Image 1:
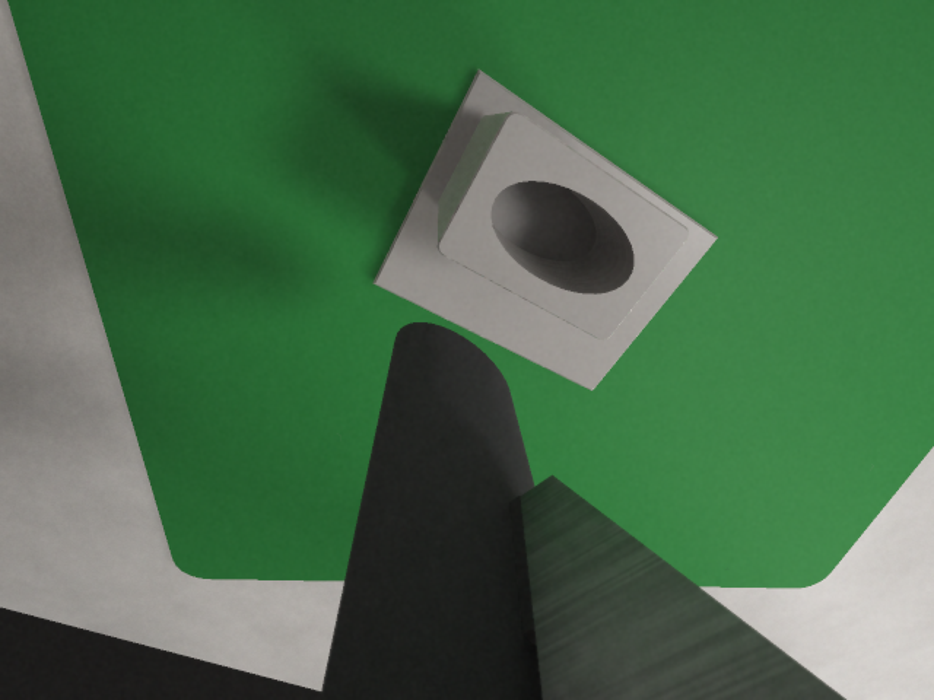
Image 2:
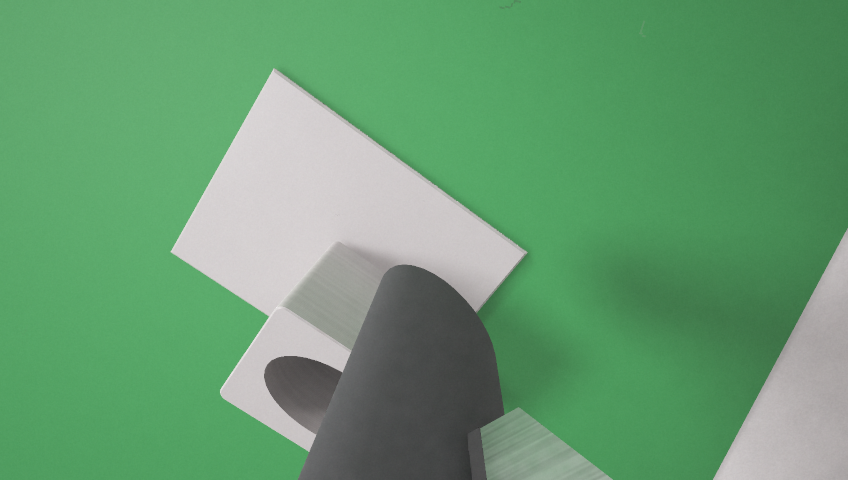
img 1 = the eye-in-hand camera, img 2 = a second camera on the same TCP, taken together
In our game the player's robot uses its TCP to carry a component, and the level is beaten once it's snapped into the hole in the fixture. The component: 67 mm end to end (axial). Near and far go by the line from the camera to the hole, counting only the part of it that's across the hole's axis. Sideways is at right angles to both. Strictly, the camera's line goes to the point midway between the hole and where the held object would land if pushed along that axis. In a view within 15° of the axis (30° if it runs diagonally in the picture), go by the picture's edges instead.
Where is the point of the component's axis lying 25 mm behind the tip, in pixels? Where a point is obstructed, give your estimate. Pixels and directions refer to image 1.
x=461, y=455

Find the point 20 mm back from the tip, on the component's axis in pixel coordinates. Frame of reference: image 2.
x=434, y=387

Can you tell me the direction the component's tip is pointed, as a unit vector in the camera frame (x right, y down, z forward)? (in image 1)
[-0.07, -0.46, 0.88]

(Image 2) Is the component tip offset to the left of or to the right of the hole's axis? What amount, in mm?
19.0 mm right

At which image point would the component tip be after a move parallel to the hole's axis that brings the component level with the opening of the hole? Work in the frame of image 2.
x=440, y=313

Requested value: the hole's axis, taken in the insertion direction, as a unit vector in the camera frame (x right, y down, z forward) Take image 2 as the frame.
[0.07, -0.30, 0.95]

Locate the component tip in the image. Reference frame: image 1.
x=456, y=377

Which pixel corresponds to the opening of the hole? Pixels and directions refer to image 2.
x=329, y=404

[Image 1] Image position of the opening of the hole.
x=565, y=241

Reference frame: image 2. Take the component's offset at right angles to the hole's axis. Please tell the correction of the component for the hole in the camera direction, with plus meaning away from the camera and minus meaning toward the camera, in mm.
+31.3 mm

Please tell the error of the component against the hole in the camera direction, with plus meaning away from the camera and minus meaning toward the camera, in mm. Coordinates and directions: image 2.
-31.3 mm

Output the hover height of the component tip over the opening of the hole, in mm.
8.9

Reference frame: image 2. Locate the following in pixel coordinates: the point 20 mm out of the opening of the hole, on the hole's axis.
x=304, y=464

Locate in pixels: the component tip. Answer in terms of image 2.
x=439, y=331

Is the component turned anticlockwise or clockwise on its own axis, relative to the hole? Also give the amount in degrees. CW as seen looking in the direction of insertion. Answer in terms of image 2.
18° clockwise

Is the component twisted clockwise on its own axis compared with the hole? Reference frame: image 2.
yes

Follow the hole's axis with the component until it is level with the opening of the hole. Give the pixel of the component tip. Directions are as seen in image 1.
x=454, y=357
